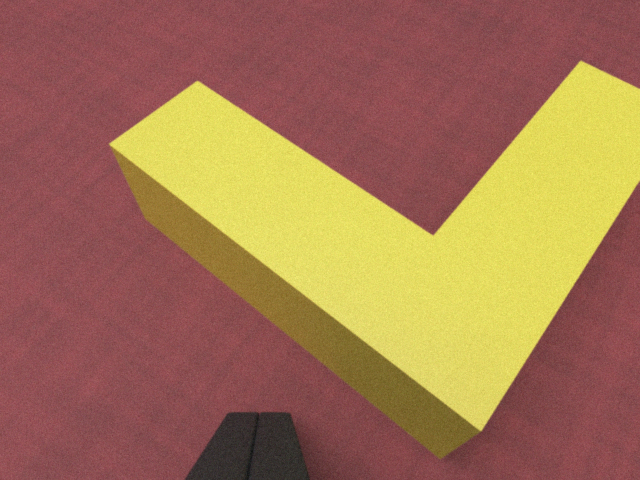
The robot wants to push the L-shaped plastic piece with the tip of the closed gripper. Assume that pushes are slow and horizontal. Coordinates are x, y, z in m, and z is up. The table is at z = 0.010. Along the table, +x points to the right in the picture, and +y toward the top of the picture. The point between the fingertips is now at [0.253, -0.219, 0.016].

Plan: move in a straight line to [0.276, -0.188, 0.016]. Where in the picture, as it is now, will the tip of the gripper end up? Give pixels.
[361, 295]

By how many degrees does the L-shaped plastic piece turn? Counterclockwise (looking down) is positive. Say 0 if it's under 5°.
0

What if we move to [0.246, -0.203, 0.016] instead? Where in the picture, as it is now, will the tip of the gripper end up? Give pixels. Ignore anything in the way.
[231, 352]

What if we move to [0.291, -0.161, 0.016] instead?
[413, 206]
